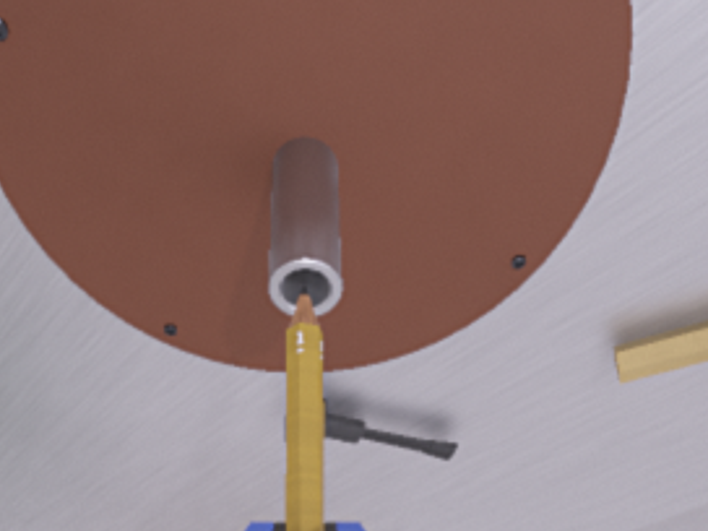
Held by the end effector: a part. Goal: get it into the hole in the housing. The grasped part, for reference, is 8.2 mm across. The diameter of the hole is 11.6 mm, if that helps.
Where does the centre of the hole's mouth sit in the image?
(305,290)
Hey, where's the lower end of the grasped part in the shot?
(304,286)
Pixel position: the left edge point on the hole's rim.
(280,291)
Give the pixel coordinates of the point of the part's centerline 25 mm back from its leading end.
(304,394)
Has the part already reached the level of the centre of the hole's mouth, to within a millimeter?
no
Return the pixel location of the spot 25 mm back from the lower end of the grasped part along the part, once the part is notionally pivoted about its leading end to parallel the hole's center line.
(304,378)
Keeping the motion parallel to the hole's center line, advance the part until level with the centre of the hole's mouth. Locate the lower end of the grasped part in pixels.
(304,260)
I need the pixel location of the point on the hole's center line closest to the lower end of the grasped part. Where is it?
(305,316)
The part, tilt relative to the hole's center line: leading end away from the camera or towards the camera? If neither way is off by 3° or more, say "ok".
towards
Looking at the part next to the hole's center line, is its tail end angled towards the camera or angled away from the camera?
away
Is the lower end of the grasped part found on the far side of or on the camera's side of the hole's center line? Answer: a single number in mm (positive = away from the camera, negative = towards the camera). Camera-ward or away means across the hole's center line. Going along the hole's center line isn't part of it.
-8
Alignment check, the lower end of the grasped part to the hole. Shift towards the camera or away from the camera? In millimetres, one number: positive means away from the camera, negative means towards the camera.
8
